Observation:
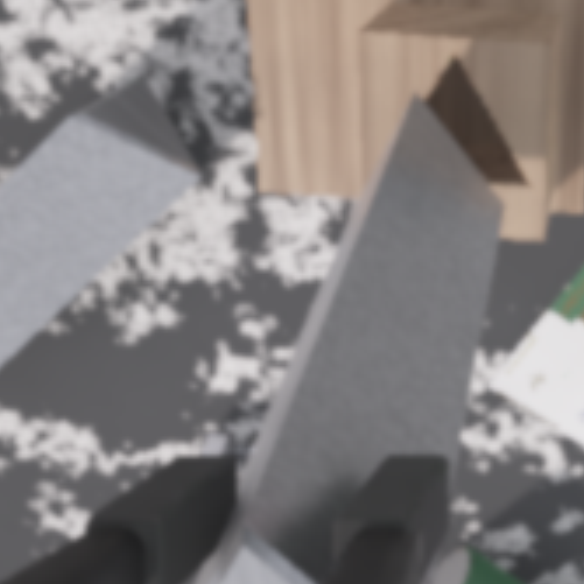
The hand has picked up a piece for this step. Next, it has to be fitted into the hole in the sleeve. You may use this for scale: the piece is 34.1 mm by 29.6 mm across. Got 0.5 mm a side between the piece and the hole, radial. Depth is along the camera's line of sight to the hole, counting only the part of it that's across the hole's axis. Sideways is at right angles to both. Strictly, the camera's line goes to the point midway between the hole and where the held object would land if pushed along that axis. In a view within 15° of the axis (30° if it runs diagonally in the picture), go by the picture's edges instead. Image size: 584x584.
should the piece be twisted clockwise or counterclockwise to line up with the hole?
clockwise
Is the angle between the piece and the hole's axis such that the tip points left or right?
left
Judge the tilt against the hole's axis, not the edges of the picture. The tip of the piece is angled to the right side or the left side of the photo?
It is angled to the left side.
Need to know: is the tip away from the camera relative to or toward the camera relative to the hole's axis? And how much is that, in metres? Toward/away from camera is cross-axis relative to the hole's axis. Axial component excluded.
0.0050 m away
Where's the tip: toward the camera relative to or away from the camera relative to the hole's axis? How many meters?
0.0050 m away
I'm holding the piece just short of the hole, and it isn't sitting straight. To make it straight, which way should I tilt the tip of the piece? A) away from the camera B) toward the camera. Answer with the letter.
A
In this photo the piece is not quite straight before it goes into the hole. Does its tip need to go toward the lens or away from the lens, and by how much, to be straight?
Away from the lens, 8.0°
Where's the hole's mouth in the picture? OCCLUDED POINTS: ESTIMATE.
(454, 139)
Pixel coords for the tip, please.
(426, 166)
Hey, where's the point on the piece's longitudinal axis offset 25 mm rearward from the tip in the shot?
(404, 231)
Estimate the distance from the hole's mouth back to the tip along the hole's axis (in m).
0.0089
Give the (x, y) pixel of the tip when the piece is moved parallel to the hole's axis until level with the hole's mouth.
(434, 151)
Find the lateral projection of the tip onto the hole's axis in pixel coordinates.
(446, 154)
